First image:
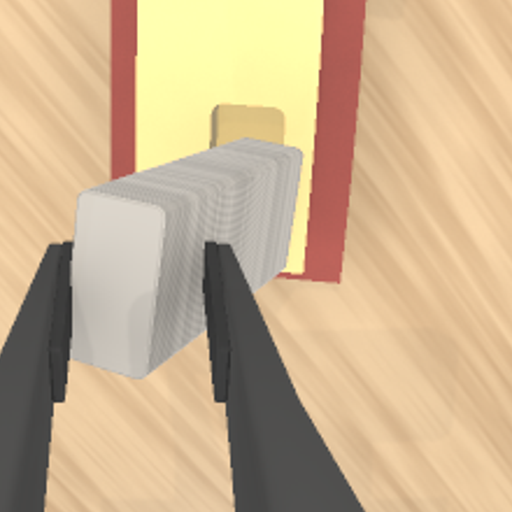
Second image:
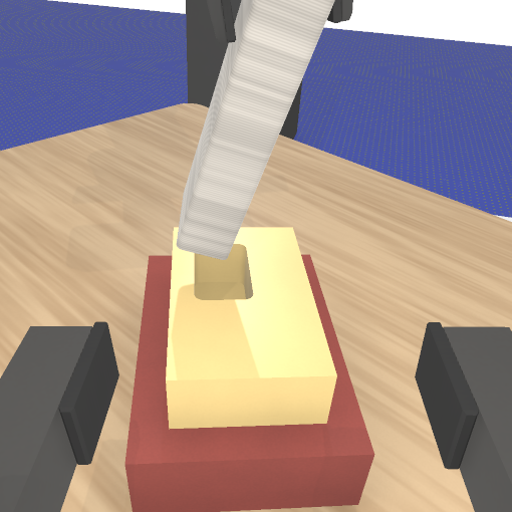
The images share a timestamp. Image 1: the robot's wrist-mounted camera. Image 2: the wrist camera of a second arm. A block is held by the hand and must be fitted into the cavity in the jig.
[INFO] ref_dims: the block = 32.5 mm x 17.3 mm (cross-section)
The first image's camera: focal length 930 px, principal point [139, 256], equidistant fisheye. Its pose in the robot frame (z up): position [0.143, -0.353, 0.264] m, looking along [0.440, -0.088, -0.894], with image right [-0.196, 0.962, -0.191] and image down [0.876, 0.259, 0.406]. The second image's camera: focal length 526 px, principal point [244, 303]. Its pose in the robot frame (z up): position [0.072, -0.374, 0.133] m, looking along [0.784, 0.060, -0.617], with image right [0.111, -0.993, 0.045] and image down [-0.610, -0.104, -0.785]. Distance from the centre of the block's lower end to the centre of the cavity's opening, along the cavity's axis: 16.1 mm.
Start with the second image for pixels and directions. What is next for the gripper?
Tilt the block's back end 16° to the left and 8° away from the viewer, pivoting on its tip. Turn it 3° anticlockwise, as seen from its back end. Shift the block 6.4 mm to the right and 3.6 mm toward the viewer. Then push it straight in.
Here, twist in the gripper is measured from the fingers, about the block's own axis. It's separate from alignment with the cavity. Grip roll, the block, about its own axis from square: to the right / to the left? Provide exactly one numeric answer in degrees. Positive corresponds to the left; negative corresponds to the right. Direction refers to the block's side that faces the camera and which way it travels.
7
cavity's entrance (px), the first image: [245, 167]
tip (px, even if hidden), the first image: [263, 204]
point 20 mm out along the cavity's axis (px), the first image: [238, 193]
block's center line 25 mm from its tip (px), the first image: [228, 223]
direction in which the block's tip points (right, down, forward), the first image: [0.44, -0.23, 0.87]
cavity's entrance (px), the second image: [222, 269]
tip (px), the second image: [204, 224]
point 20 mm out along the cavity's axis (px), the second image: [223, 220]
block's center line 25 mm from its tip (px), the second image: [225, 163]
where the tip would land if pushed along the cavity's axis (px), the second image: [204, 263]
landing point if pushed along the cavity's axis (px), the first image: [267, 183]
